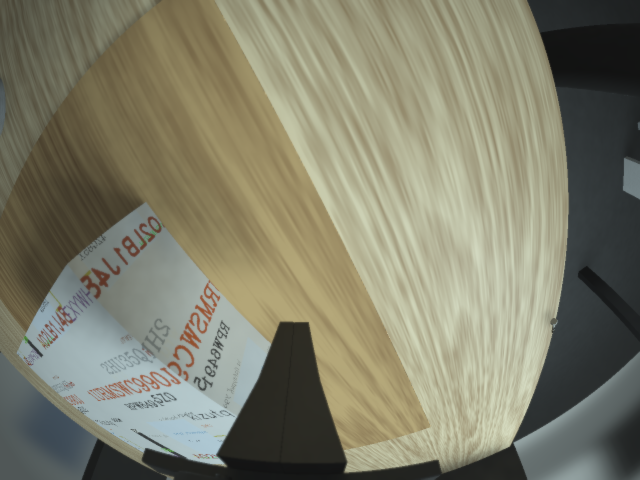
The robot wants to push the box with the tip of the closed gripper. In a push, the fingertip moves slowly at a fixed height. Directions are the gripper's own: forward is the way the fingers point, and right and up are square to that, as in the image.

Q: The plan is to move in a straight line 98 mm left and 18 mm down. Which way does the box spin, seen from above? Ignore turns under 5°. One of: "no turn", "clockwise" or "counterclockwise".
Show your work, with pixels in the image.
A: The push goes from [295, 332] to [137, 339].
In the image, it goes mostly left.
The center of mass is at [143, 381].
The push's line passes above the center of mass.
Pushing left, above the center of mass, turns it counterclockwise.
Answer: counterclockwise
